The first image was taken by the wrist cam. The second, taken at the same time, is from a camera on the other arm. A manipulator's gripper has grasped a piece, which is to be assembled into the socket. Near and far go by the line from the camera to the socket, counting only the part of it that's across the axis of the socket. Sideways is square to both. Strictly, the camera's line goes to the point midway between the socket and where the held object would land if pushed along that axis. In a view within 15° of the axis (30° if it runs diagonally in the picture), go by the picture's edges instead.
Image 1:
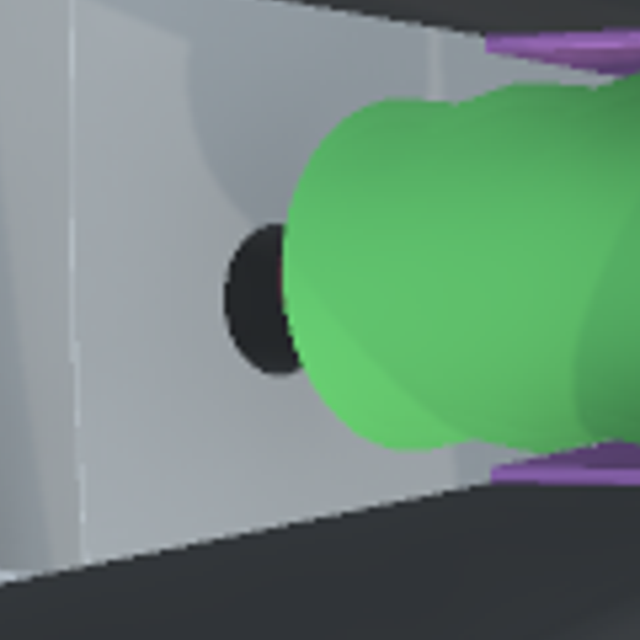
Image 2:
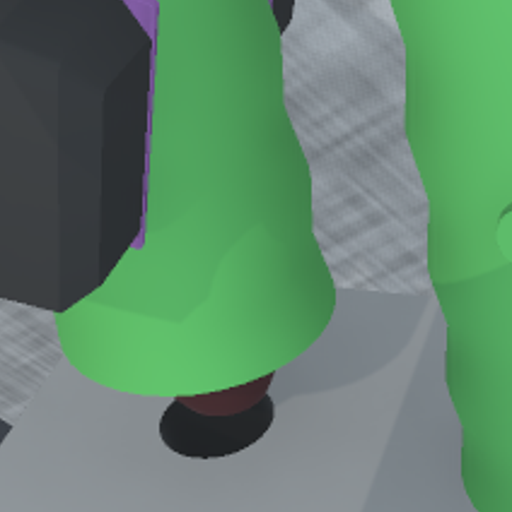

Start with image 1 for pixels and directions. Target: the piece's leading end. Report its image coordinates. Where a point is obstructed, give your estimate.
(319, 280)

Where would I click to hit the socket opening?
(280, 299)

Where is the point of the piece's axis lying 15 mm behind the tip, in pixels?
(503, 269)

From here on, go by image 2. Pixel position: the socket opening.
(217, 418)

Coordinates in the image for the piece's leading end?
(226, 388)

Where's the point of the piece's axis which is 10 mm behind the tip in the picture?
(193, 284)

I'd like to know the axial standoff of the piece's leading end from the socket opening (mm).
2.4

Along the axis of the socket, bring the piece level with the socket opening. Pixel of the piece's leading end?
(234, 410)

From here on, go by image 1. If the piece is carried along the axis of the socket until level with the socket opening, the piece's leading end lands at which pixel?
(292, 280)

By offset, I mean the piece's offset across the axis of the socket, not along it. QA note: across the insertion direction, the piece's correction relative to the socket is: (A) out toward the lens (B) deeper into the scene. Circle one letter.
A

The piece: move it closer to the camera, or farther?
Closer

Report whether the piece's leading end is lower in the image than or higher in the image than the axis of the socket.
higher

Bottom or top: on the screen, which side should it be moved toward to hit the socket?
bottom

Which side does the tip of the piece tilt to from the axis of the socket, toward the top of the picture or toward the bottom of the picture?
down

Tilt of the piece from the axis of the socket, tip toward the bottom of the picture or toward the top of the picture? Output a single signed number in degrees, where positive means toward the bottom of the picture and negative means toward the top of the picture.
1.9
